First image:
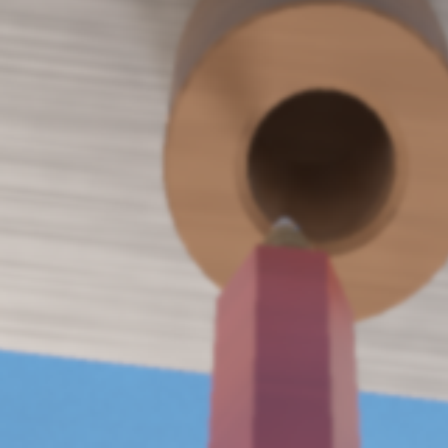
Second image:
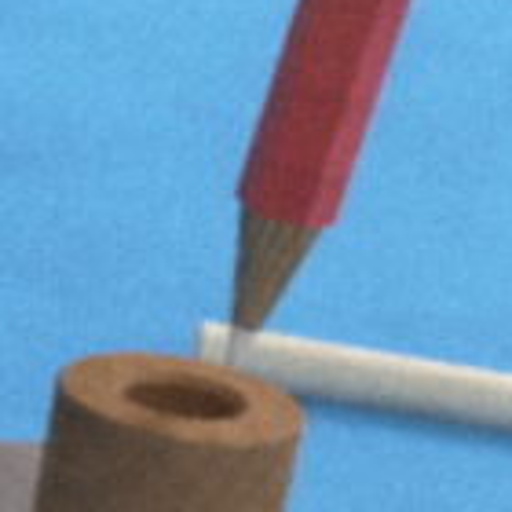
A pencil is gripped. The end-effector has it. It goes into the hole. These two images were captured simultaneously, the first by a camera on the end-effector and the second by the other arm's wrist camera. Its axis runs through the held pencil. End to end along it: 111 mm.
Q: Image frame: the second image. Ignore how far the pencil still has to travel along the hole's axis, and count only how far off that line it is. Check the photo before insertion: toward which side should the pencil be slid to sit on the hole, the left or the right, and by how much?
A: The left, 4.0 mm

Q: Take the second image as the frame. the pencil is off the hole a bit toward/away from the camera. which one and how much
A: toward, 0.7 mm

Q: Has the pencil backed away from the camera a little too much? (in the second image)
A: No

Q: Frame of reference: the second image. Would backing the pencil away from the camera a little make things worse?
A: No

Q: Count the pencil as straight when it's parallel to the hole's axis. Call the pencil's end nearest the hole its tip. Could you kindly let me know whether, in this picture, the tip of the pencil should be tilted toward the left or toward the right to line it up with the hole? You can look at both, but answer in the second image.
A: The tip should be tilted toward the right.

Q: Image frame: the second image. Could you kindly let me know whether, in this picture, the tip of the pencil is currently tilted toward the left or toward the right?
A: The tip is tilted toward the left.

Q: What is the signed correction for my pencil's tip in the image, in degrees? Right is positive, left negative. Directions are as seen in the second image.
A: 6°

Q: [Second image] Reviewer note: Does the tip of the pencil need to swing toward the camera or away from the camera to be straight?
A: The tip needs to swing 3° away from the camera.

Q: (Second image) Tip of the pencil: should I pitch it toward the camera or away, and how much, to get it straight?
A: Away, 3°
